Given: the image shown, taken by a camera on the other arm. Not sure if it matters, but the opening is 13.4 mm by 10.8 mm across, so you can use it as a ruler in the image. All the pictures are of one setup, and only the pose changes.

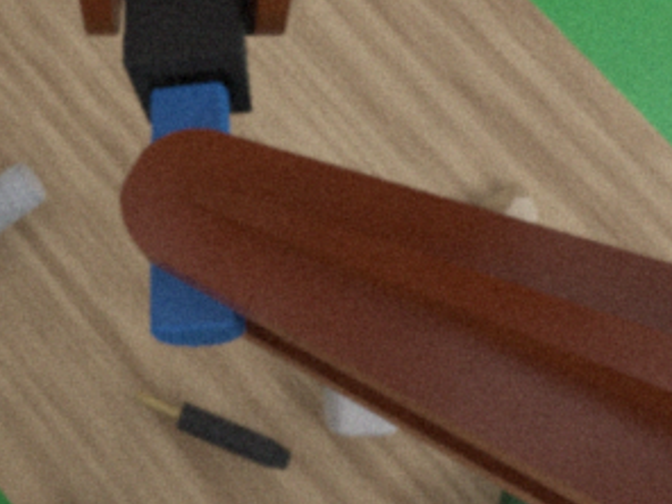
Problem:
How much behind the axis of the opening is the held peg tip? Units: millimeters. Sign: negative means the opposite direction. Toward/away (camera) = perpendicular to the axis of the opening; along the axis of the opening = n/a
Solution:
0

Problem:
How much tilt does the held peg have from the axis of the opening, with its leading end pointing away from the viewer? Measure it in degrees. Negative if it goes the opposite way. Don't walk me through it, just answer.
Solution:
0

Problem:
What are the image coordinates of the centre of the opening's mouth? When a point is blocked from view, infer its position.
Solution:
(191, 90)

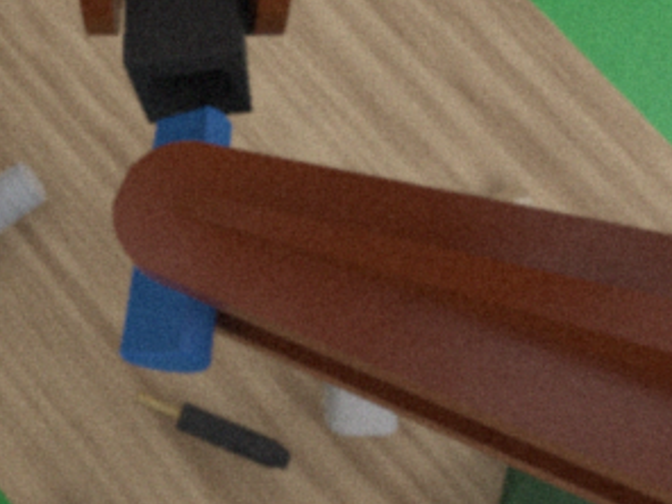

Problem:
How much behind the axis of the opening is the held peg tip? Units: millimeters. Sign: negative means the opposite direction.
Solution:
4

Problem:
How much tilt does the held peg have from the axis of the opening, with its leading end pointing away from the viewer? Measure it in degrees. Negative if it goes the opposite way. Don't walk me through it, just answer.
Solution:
-1

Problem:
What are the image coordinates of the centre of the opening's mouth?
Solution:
(191, 90)

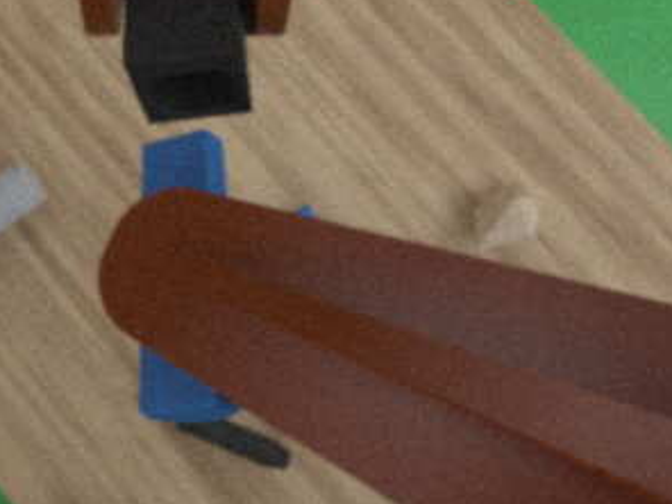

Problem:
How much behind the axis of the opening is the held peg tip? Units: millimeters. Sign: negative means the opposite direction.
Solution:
0

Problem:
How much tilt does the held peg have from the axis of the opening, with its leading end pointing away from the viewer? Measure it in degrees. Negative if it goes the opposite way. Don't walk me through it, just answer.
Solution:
0

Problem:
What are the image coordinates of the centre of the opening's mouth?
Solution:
(191, 90)

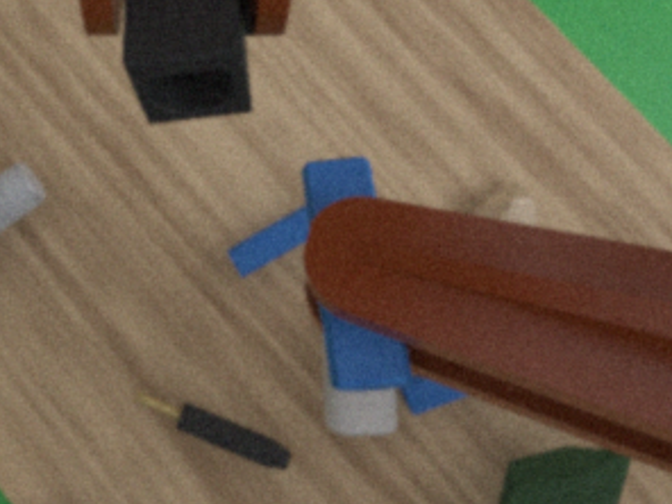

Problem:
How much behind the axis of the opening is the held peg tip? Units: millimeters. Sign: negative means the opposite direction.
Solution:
23

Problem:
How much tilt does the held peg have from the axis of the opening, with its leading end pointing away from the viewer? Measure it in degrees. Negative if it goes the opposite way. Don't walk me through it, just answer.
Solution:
-4

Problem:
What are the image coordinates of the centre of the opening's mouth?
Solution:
(191, 90)

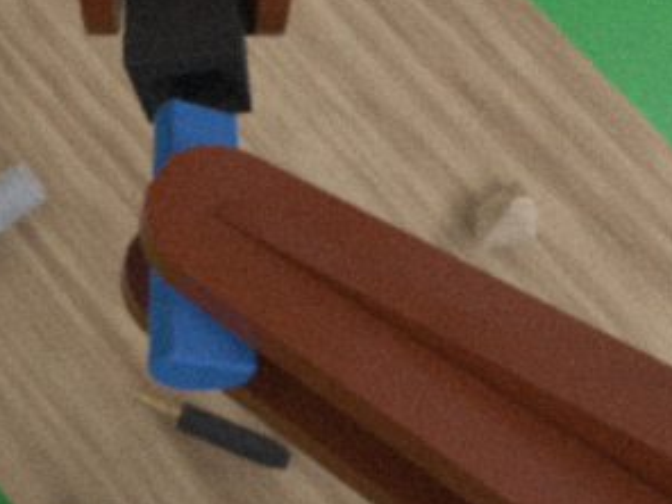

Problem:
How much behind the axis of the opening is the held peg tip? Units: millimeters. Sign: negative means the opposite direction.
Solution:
-3

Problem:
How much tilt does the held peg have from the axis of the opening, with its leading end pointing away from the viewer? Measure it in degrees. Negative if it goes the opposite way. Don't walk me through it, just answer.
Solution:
6

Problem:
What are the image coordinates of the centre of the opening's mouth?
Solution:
(191, 90)

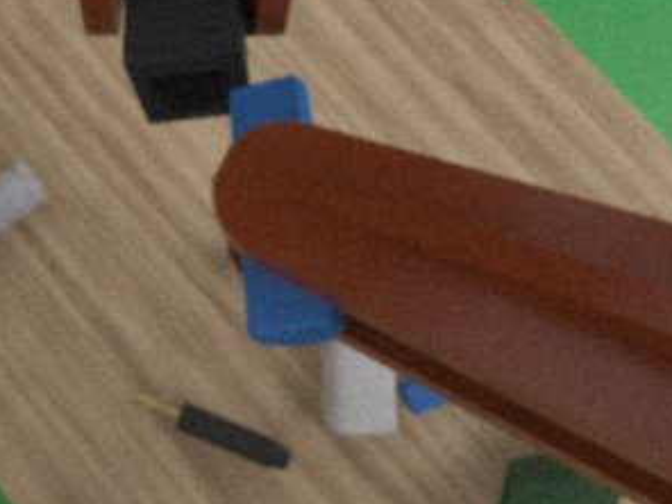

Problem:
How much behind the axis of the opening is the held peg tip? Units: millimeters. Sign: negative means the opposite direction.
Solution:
0

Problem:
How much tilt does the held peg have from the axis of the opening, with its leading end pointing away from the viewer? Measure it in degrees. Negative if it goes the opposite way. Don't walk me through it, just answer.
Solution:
0

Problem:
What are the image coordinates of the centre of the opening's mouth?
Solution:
(191, 90)

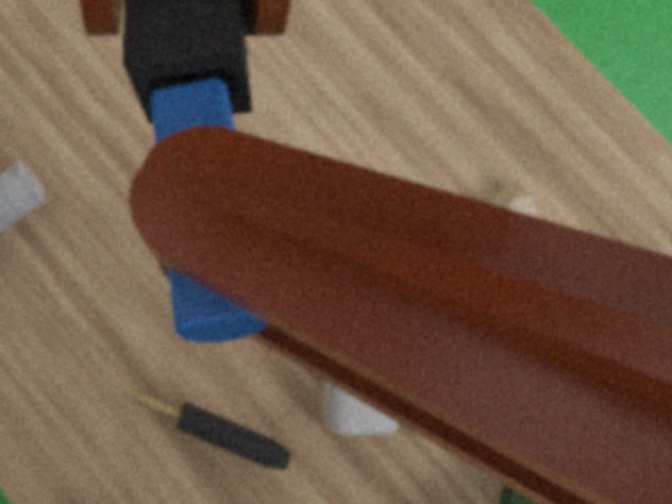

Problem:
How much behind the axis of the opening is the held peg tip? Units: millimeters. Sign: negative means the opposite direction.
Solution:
0

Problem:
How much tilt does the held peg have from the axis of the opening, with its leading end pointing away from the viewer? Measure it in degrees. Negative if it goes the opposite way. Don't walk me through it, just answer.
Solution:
3

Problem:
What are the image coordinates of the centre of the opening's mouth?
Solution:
(191, 90)

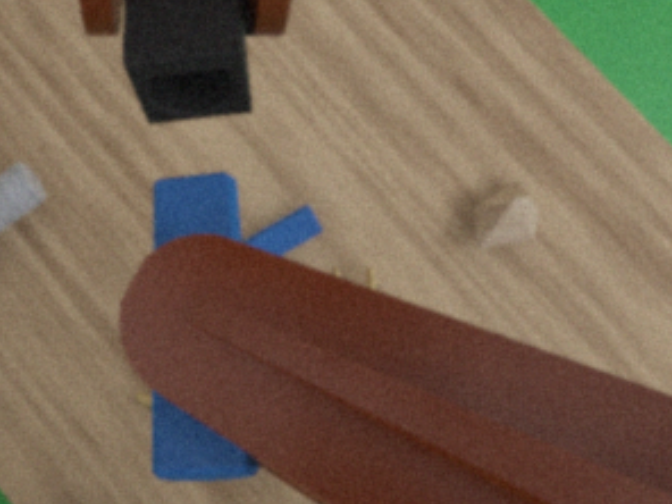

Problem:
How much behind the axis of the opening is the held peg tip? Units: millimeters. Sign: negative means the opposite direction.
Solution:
0

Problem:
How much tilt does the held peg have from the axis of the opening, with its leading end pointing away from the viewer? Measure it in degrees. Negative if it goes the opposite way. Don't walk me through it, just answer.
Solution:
0

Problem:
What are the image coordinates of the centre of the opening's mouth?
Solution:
(191, 90)
